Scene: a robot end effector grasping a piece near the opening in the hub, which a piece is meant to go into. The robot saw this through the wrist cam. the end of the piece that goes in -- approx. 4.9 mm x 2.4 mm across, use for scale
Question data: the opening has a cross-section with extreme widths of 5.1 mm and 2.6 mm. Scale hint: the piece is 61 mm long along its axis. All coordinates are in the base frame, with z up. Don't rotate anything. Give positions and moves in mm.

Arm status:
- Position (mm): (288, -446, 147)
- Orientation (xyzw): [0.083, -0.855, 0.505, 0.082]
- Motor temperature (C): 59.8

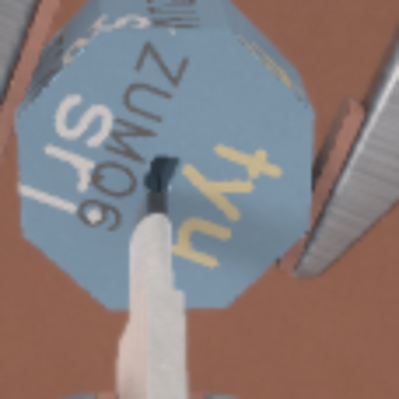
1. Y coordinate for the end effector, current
-446 mm
